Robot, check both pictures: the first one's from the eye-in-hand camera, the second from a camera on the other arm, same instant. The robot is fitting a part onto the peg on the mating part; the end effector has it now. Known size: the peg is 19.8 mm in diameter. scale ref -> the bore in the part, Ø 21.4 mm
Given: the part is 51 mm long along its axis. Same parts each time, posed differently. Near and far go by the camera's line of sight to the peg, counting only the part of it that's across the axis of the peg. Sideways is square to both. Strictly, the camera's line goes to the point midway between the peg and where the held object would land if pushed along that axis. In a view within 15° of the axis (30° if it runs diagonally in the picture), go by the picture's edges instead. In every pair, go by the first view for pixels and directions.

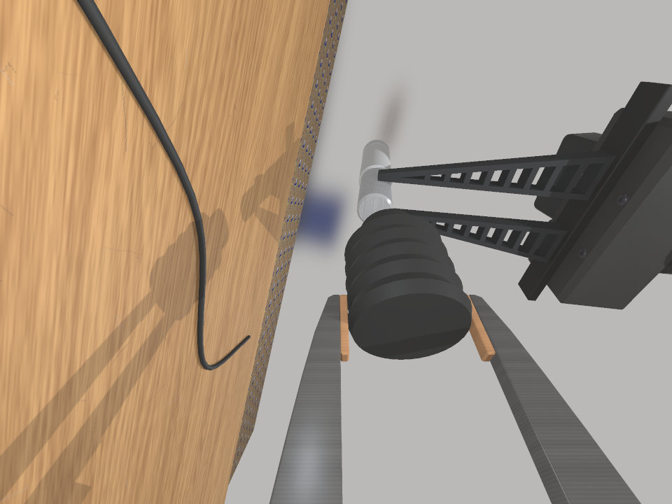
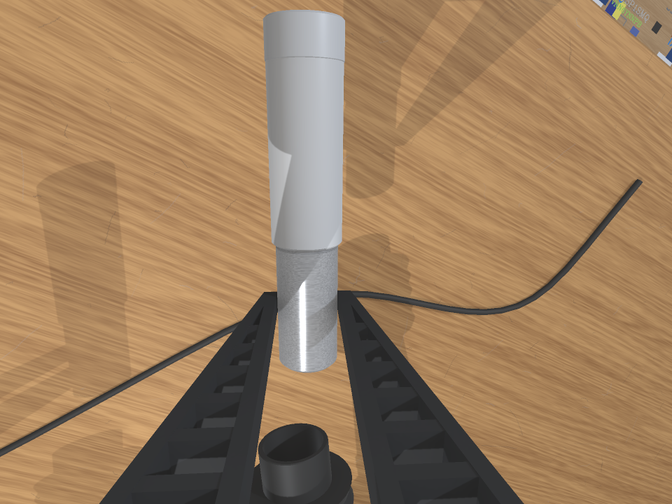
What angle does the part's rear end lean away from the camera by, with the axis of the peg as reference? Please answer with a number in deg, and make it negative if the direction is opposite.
+6

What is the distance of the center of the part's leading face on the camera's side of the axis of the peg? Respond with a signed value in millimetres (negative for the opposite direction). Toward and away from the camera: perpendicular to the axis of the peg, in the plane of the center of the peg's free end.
+5
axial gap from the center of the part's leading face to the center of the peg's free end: 30 mm

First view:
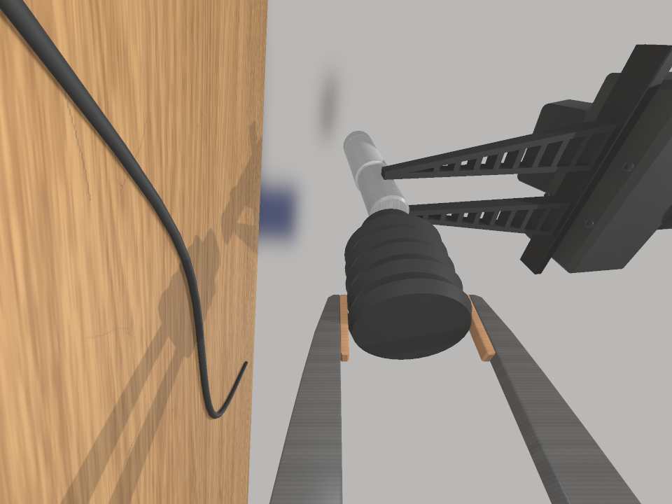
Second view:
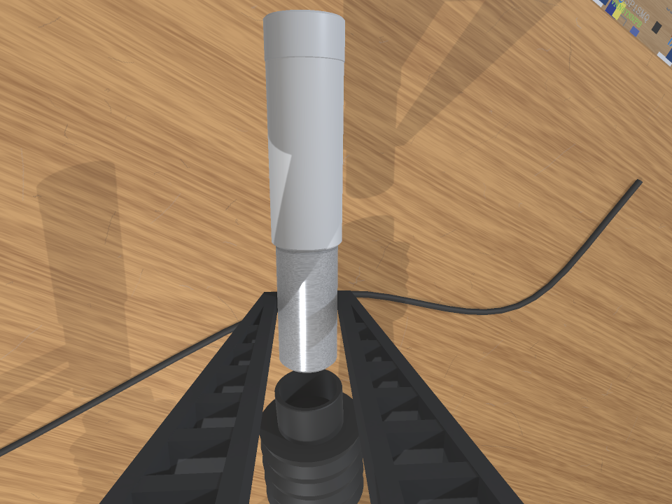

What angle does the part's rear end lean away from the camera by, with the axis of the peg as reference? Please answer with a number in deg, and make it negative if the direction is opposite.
0

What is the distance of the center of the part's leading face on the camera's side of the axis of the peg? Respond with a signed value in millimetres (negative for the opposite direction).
+2
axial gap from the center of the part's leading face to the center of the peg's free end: 15 mm

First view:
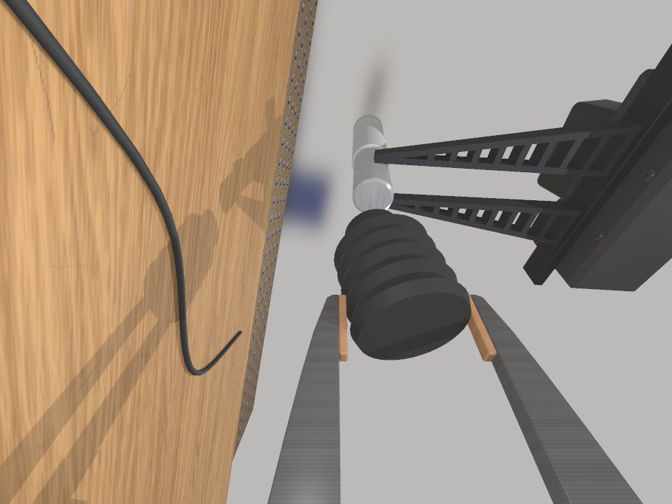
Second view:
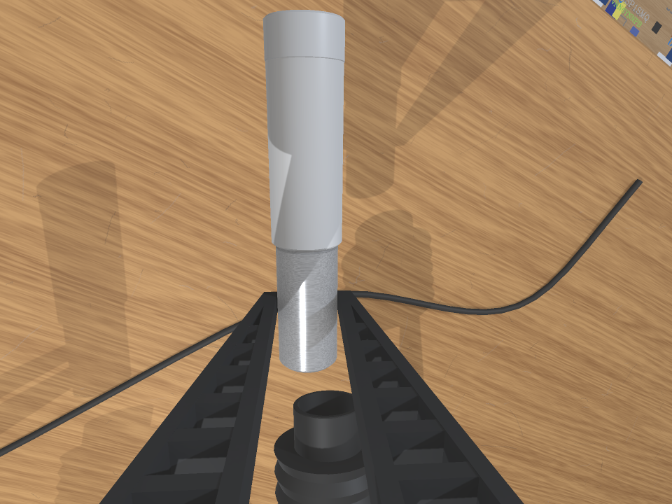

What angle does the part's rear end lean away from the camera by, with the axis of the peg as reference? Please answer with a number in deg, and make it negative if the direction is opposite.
+3

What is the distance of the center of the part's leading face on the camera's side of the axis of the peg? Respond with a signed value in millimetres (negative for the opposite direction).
-7
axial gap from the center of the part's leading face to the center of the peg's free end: 18 mm

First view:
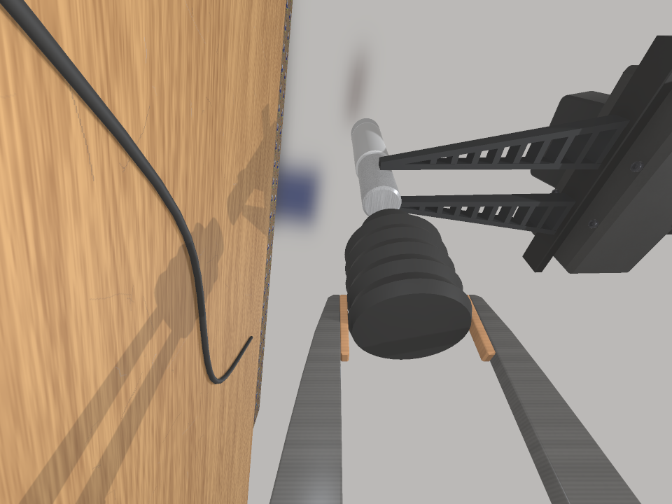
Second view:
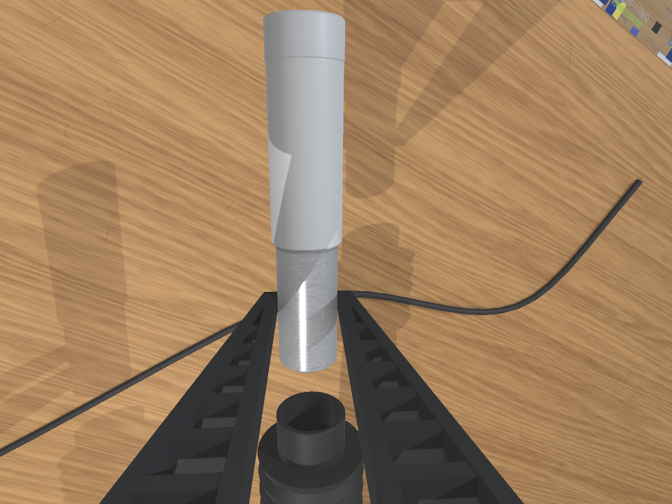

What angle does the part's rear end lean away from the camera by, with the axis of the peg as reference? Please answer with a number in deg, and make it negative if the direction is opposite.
0

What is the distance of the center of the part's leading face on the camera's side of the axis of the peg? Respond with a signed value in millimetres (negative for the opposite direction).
-1
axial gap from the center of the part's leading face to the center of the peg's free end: 21 mm
